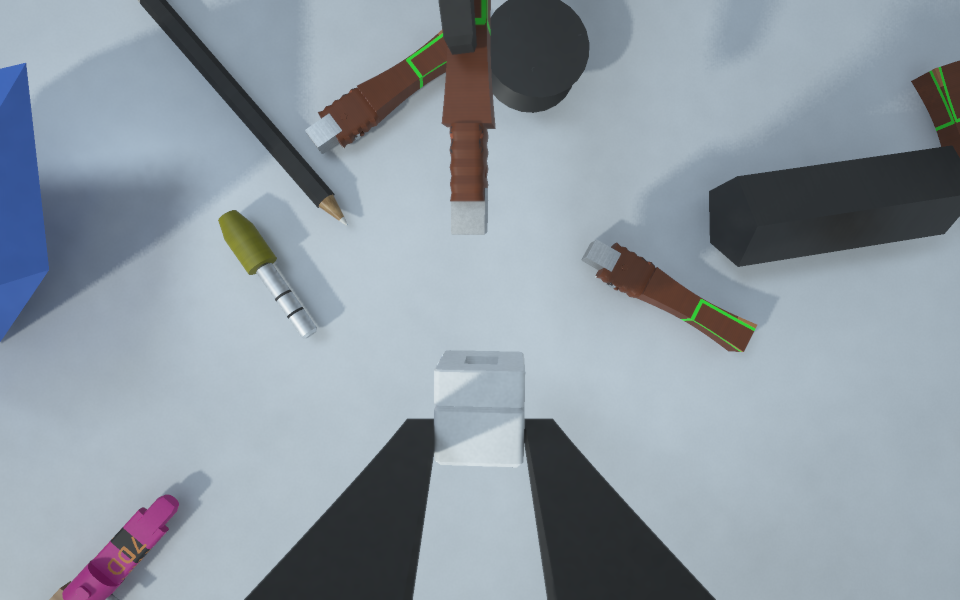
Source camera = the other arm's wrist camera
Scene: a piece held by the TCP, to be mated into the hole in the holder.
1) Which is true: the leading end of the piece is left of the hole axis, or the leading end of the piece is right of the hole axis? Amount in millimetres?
3 mm left

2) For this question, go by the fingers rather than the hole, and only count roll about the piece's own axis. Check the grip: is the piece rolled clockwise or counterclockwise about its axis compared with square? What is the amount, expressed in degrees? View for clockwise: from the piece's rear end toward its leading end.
0 degrees

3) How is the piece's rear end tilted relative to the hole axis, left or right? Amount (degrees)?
0 degrees

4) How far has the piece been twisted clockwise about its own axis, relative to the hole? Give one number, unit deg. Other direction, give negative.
2

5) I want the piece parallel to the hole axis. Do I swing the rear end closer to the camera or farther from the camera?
farther

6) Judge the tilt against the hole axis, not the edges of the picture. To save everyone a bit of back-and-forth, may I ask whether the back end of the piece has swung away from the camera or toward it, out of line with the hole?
Toward

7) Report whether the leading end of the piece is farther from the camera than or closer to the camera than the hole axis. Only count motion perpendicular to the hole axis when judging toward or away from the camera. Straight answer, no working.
closer

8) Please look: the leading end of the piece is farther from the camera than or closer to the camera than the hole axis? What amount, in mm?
5 mm closer

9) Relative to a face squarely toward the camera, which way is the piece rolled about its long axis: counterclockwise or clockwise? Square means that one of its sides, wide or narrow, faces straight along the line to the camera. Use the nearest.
clockwise

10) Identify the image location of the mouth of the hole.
(481, 360)

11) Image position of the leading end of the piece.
(469, 233)

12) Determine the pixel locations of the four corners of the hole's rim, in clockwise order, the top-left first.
(466, 355), (498, 356), (497, 364), (463, 363)

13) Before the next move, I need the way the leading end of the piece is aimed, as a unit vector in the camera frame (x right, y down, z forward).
[0.00, 0.98, 0.19]

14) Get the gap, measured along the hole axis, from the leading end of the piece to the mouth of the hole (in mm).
32

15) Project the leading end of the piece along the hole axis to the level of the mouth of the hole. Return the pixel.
(469, 364)
